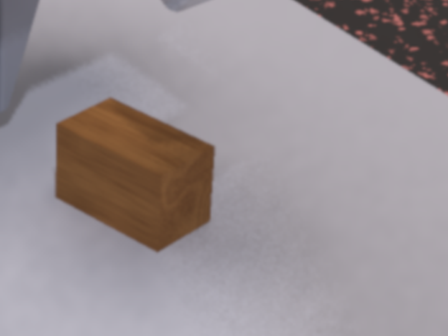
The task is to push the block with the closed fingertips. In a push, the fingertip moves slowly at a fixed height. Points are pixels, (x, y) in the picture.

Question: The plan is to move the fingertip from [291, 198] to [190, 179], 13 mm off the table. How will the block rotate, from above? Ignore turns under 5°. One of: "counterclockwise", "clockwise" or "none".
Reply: none
